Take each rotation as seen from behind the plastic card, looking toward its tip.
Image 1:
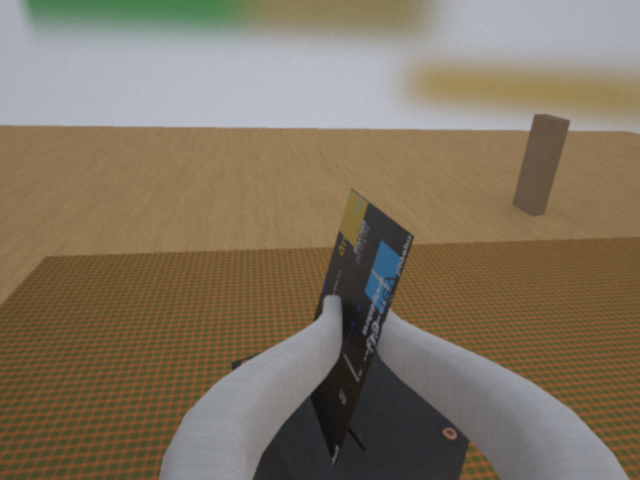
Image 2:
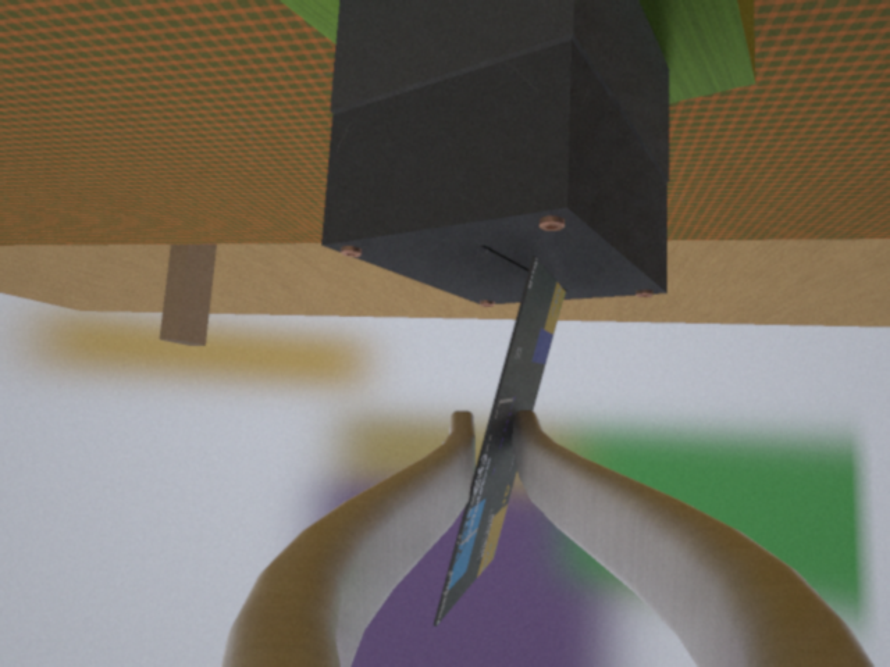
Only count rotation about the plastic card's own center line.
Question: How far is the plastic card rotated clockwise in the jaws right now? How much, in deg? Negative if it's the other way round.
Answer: -17.1
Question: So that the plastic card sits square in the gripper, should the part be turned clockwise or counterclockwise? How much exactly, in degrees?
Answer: clockwise, 17.1°
